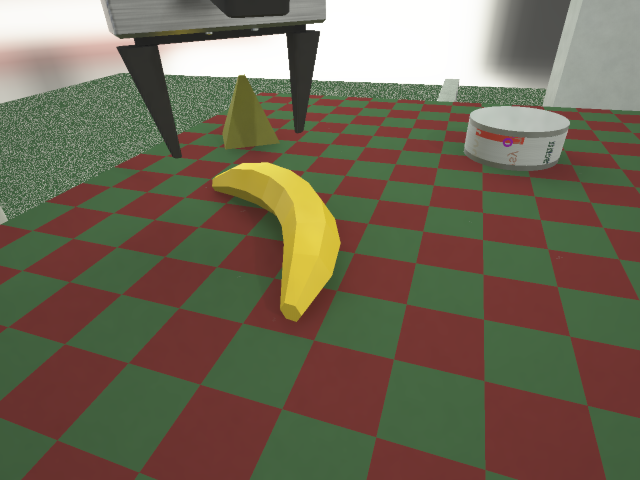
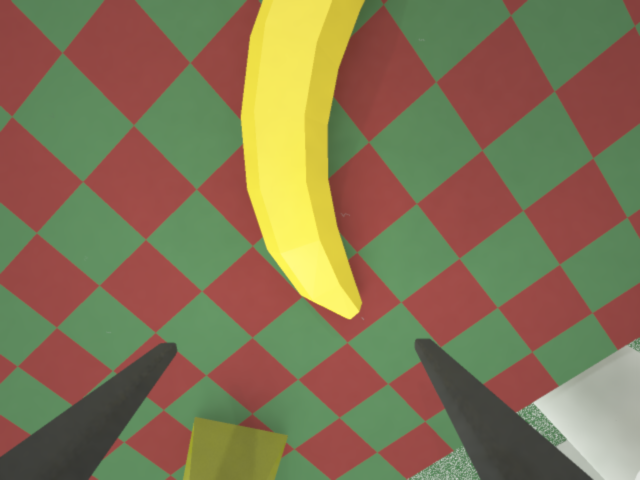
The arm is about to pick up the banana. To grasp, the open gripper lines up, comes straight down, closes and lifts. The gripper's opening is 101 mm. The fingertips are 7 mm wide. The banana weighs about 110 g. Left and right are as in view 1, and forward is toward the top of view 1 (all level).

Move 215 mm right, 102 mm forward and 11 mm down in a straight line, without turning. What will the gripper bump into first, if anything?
Nothing
